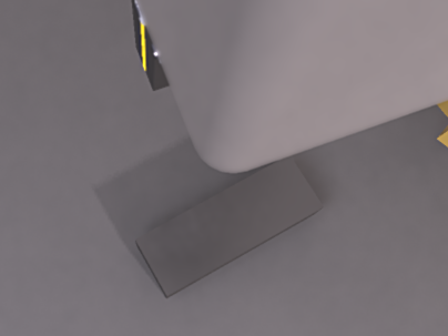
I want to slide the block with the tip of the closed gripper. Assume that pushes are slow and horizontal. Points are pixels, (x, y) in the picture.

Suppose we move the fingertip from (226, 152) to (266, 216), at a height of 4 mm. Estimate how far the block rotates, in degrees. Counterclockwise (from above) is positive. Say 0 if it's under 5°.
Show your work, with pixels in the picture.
In the picture, it goes mostly down.
The center of mass is at (227, 226).
The push's line passes right of the center of mass.
Pushing down, right of the center of mass, turns it clockwise.
Answer: -36
